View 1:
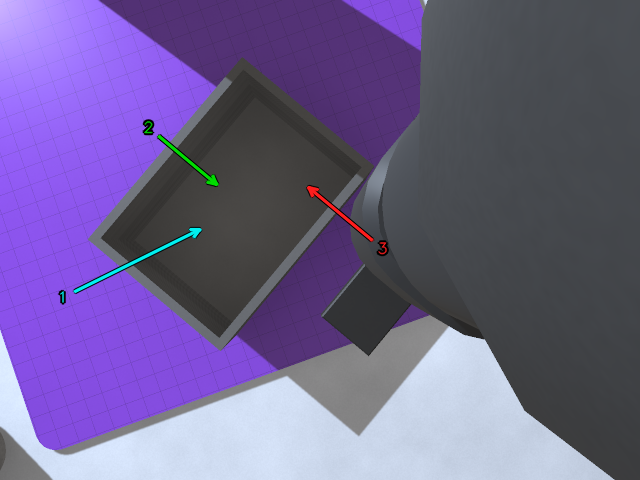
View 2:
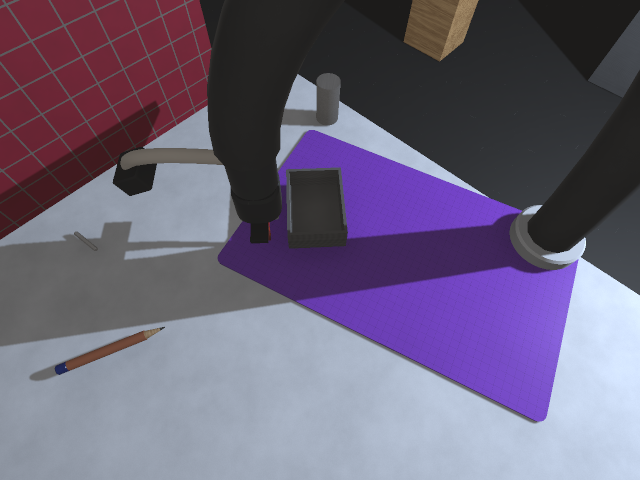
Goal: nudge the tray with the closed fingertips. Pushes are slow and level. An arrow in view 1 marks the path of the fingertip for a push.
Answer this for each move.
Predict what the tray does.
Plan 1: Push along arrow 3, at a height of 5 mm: It slides, and turns counterclockwise by about 15° (seen from above).
